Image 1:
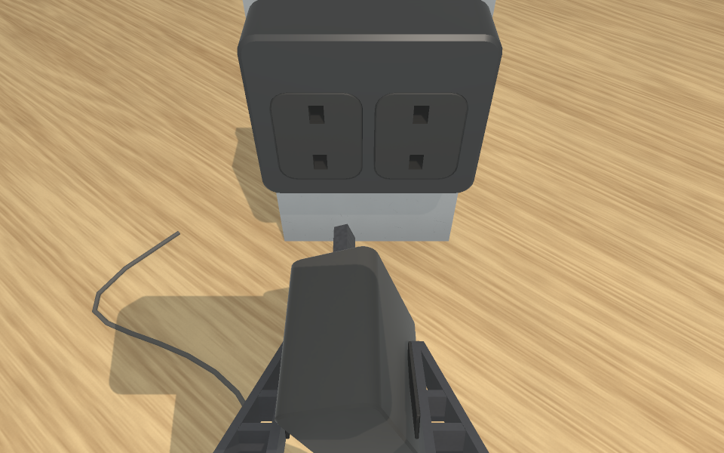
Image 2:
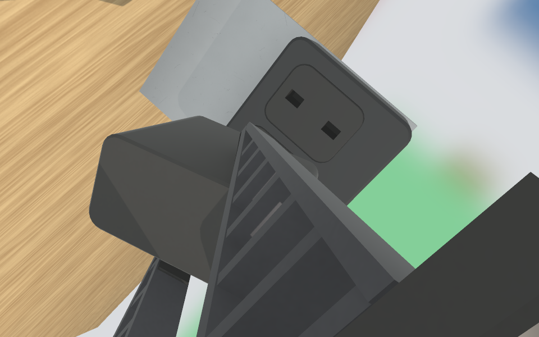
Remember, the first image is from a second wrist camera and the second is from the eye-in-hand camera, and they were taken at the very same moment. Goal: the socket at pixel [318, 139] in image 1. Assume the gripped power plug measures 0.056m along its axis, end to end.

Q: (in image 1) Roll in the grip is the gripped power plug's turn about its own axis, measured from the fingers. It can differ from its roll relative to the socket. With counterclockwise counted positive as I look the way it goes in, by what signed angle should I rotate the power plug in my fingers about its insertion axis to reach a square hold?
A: -19.2°
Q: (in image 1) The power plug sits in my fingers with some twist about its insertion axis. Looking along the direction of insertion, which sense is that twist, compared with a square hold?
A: Counterclockwise
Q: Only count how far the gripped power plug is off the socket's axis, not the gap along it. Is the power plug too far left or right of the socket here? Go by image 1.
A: right
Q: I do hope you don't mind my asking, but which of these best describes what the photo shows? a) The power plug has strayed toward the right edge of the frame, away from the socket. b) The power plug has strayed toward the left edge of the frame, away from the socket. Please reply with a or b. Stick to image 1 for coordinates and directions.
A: a
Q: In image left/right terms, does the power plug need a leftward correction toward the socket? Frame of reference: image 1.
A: Yes
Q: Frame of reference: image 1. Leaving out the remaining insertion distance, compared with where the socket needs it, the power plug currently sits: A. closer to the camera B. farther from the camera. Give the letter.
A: A
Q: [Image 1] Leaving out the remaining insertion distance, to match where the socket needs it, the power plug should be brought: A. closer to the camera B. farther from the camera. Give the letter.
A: B
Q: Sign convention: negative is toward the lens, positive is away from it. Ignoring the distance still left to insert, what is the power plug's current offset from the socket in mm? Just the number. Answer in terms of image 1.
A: -1.3
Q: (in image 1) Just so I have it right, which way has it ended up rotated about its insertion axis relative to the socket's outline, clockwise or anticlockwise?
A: Anticlockwise
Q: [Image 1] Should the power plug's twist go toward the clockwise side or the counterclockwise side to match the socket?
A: clockwise
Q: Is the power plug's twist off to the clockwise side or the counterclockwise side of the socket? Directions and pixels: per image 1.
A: counterclockwise
